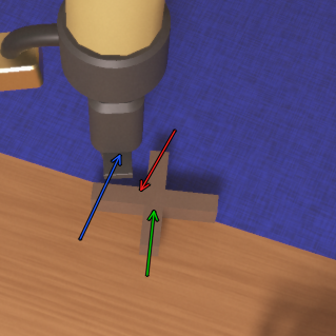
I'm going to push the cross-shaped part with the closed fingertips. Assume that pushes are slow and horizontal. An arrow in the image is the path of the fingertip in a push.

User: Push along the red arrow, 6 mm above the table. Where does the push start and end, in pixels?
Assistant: From (174, 130) to (141, 189)

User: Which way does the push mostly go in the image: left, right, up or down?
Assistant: down

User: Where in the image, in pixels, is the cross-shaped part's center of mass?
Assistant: (154, 202)

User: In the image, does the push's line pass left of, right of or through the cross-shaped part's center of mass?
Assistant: Left of it

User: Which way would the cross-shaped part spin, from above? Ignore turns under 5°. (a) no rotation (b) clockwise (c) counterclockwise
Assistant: c
